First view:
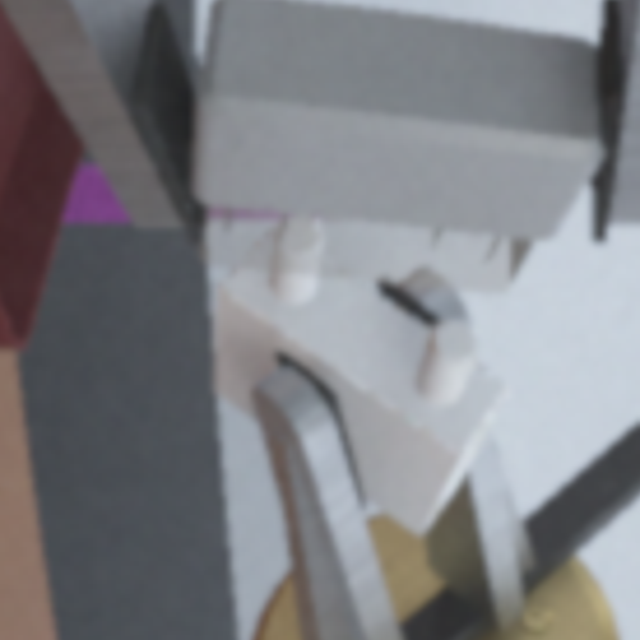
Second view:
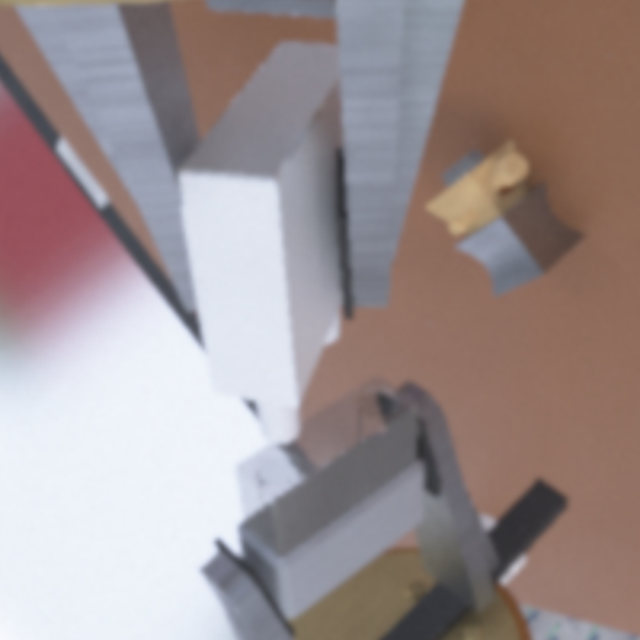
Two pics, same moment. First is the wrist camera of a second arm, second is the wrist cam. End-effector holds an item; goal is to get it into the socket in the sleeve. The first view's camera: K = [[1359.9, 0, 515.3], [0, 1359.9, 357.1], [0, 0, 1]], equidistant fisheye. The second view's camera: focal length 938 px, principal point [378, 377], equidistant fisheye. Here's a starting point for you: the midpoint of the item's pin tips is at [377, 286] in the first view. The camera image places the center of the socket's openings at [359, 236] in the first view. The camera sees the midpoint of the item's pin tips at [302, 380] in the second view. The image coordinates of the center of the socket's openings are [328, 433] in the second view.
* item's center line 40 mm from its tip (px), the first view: [344, 413]
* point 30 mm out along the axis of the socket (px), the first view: [327, 345]
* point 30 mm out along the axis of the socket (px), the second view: [320, 288]
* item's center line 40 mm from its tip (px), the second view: [283, 158]
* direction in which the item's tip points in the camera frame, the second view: [0.01, 0.72, 0.69]
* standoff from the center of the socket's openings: 13.7 mm
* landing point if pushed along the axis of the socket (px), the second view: [307, 442]
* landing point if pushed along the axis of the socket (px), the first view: [396, 232]
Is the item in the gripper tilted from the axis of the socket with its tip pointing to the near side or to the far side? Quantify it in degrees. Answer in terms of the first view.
far side, 1 degree
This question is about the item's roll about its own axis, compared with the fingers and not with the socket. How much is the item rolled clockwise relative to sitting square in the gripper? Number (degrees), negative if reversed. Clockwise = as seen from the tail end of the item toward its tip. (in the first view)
14
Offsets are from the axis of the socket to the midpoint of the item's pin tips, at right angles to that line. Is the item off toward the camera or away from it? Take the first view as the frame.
away
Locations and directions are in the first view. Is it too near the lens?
No
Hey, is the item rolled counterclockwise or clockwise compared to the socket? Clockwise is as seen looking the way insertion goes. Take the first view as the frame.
counterclockwise
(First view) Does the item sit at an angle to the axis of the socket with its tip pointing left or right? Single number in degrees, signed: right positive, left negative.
-2
